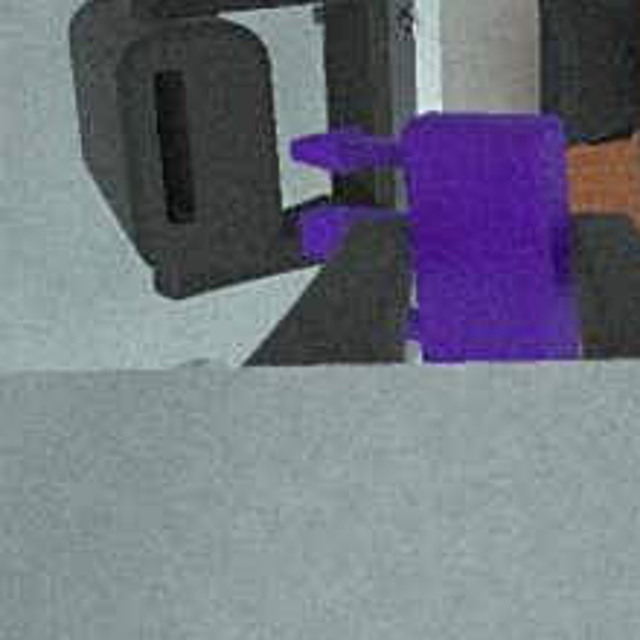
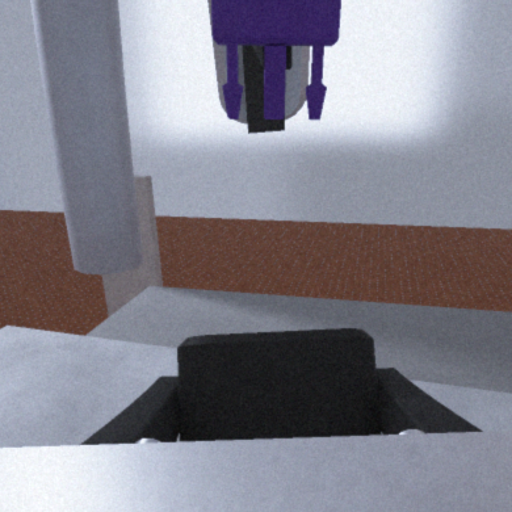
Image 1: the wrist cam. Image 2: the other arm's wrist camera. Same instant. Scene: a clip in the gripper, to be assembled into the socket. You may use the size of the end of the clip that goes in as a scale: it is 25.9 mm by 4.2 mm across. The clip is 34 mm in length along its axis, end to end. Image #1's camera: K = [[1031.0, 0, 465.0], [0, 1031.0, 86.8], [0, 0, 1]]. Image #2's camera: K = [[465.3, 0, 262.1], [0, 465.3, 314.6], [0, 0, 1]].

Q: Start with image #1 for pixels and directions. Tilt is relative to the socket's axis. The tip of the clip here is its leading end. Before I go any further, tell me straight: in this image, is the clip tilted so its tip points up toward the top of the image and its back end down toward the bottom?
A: No
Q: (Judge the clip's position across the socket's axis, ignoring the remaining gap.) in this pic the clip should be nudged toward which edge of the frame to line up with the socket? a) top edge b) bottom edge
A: b
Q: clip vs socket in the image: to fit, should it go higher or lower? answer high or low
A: low
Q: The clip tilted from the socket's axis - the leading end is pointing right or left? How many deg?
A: Left, 33 degrees
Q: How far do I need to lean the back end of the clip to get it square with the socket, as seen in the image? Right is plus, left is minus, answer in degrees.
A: -33°
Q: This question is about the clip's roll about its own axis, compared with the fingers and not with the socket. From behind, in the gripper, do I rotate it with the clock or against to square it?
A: with
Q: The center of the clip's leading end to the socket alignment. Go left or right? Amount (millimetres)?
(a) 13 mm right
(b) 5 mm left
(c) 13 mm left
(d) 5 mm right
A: b
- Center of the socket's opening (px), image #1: x=175, y=148
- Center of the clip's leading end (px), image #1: x=309, y=229
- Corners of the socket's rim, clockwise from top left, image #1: x=151, y=72, x=182, y=68, x=197, y=221, x=167, y=226
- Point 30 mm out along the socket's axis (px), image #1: x=220, y=193
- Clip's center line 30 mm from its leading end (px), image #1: x=529, y=252
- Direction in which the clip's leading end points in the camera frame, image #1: [-0.87, -0.01, 0.49]
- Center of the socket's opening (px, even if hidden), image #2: x=280, y=338
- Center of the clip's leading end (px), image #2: x=273, y=119
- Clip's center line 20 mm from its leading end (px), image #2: x=275, y=27
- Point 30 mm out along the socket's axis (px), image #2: x=274, y=222
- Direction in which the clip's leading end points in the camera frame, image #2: [-0.01, 0.91, 0.42]
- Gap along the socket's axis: 56 mm
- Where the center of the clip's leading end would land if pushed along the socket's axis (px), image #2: x=285, y=336
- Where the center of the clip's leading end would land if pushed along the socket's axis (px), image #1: x=202, y=137
